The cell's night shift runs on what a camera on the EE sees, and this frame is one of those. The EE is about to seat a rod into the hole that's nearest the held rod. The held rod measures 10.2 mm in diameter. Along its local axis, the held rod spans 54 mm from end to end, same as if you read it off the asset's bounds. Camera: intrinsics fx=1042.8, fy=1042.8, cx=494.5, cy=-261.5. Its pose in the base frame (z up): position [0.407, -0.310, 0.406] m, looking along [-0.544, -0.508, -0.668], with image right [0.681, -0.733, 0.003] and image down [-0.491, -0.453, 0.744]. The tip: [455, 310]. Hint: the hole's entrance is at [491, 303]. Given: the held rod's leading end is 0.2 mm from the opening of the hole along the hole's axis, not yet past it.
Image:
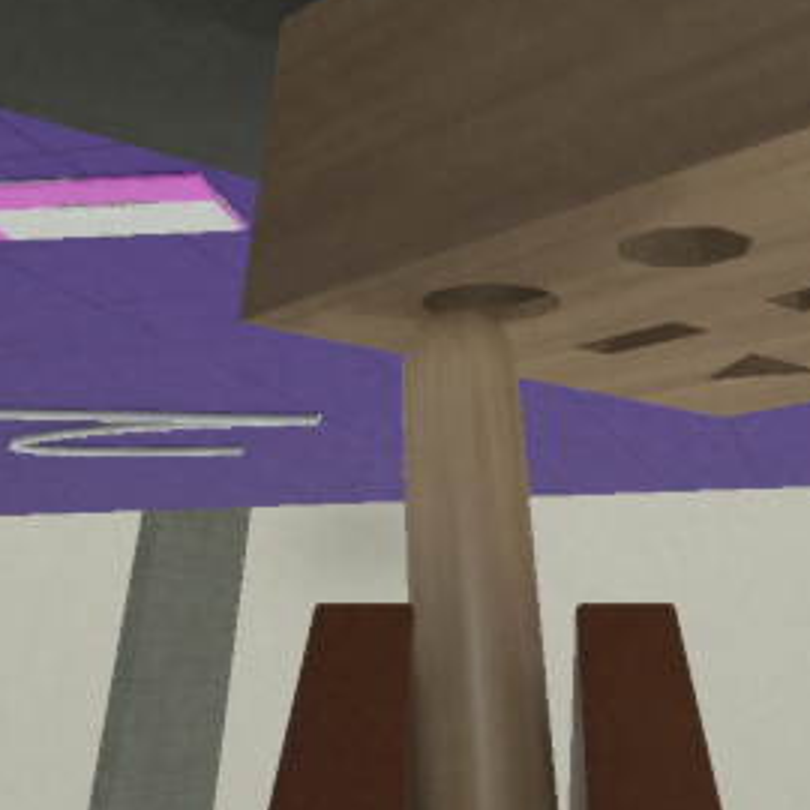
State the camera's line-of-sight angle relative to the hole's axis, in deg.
77
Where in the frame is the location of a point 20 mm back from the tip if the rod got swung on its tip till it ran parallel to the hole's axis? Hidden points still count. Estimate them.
[450, 594]
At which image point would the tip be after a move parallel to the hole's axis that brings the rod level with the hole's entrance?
[455, 307]
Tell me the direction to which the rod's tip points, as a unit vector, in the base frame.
[-0.05, 0.07, -1.00]
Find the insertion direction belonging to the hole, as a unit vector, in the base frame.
[0.00, 0.00, -1.00]
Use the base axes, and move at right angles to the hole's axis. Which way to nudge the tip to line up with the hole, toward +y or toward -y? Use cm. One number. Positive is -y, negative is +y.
0.15
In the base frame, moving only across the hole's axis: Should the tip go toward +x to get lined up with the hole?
Yes
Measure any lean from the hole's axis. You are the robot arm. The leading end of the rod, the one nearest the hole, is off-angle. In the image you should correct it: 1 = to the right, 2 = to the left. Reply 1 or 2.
1
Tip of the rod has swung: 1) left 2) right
1
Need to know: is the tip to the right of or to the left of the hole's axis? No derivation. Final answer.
Left
